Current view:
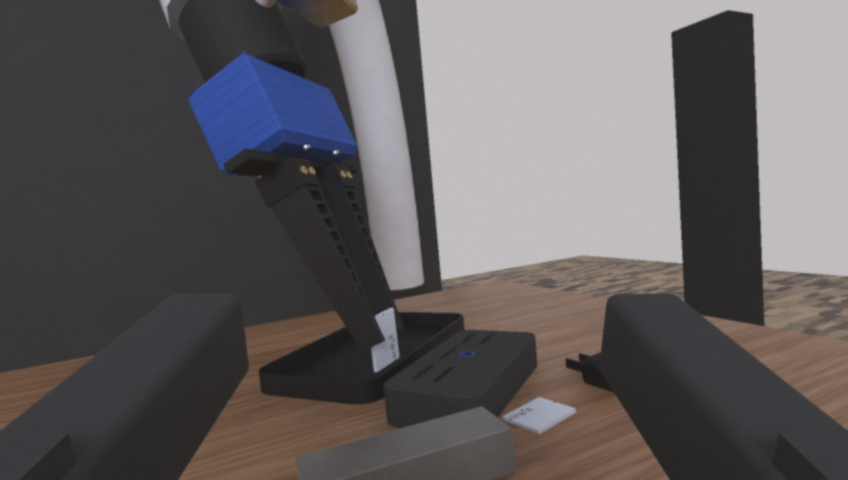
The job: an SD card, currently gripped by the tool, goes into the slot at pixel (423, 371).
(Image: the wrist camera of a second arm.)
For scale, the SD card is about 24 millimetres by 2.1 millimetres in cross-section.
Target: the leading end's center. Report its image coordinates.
(387, 364)
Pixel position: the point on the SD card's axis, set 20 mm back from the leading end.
(383, 332)
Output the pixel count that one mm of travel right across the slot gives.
1.7
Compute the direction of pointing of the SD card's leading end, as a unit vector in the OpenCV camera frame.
[0.11, 0.99, 0.12]
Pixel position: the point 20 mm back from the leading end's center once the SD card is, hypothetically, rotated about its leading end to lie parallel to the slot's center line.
(384, 332)
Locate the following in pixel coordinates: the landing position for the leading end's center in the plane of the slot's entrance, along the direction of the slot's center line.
(387, 367)
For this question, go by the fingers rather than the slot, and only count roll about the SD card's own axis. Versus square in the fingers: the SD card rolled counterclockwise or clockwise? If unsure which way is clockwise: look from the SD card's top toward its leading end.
Clockwise
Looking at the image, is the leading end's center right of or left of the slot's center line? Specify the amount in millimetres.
20.8 mm left
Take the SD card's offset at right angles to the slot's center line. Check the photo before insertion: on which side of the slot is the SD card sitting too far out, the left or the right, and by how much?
The left, 20.8 mm
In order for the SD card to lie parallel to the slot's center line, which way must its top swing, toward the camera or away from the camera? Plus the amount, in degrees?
2 deg away
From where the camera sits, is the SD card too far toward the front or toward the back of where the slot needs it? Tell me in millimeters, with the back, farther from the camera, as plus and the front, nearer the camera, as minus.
+13.9 mm
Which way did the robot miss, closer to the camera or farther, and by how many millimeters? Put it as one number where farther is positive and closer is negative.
+13.9 mm
